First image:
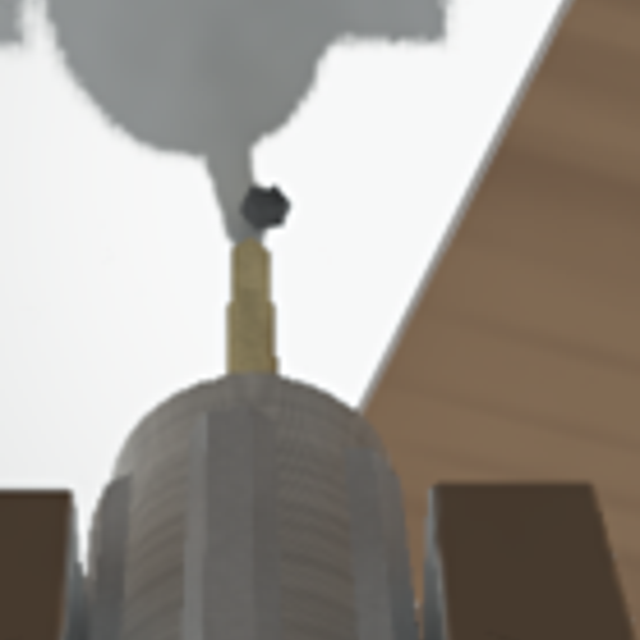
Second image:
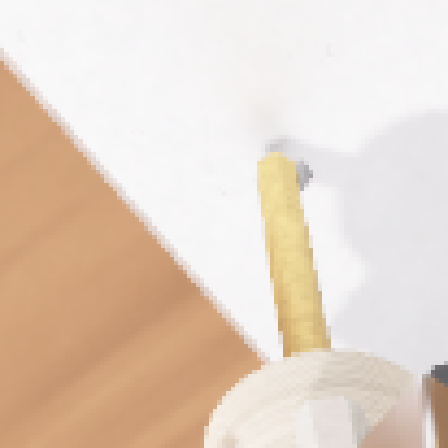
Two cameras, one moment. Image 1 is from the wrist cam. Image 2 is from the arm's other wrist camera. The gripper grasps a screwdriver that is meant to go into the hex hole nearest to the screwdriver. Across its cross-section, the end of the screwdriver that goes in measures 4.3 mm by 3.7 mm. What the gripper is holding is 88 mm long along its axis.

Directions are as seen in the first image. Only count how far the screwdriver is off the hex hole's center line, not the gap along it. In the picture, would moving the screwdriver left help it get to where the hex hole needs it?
No

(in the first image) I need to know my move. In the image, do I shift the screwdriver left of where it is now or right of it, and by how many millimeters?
Right of it, 1.5 mm

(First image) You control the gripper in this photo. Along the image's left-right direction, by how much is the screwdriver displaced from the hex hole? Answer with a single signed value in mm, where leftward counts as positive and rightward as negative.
+1.5 mm

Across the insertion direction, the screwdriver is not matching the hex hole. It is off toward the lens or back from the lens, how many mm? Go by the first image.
Back from the lens, 3.3 mm.

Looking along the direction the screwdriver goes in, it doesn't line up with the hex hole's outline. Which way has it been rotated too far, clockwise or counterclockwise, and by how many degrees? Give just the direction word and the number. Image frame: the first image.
counterclockwise 23.6

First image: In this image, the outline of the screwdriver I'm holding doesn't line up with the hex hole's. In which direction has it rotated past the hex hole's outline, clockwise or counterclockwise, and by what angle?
Counterclockwise, 23.6°.

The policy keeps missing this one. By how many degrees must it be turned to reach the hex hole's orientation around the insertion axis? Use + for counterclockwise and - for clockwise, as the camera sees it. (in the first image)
-23.6°
